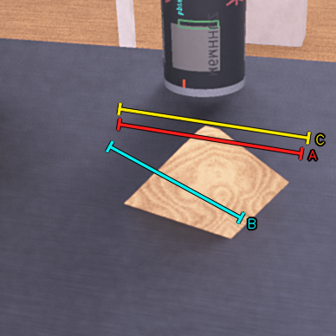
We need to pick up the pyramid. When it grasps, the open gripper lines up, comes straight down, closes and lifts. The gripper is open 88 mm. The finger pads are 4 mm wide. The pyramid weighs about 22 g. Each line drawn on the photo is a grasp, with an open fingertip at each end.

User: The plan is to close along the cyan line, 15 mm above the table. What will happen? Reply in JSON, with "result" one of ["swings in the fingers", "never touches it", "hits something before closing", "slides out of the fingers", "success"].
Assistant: {"result": "slides out of the fingers"}
